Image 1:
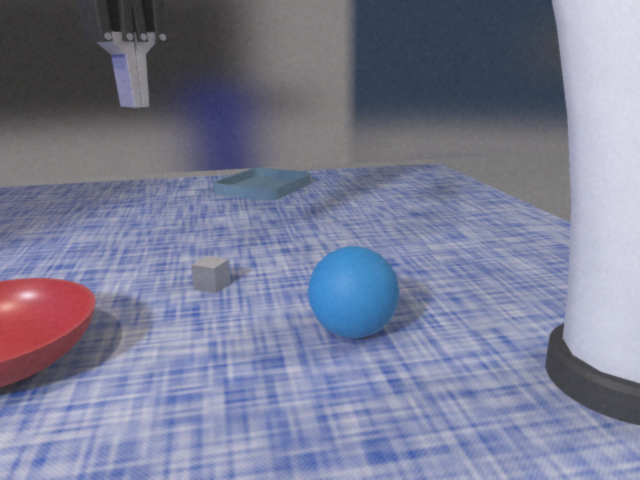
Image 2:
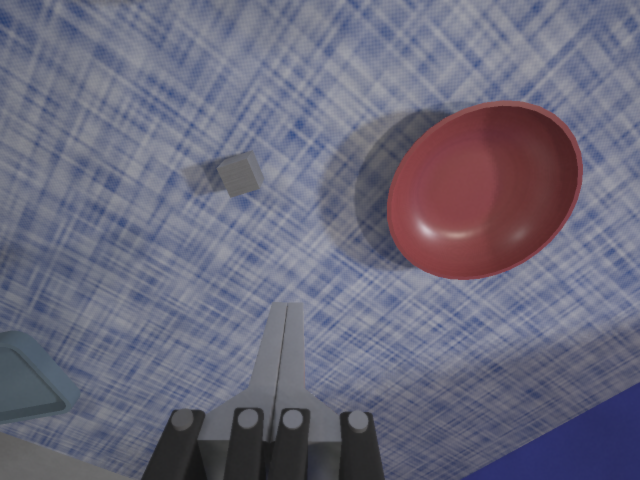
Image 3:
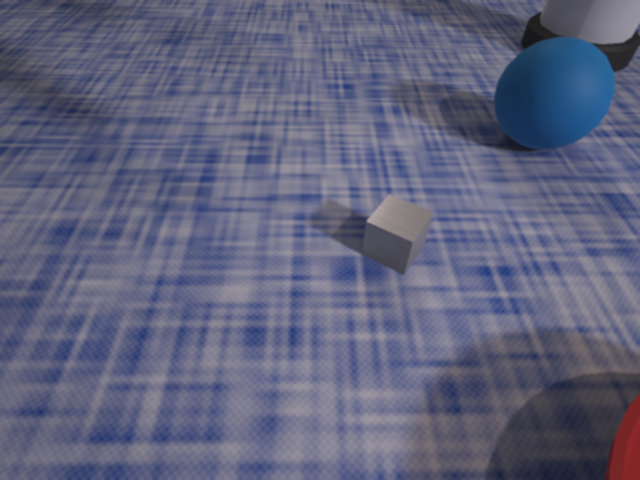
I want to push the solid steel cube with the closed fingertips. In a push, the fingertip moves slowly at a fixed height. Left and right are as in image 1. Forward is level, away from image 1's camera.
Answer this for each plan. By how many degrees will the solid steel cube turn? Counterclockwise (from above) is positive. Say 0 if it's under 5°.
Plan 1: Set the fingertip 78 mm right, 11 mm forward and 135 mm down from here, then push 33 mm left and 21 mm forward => 45
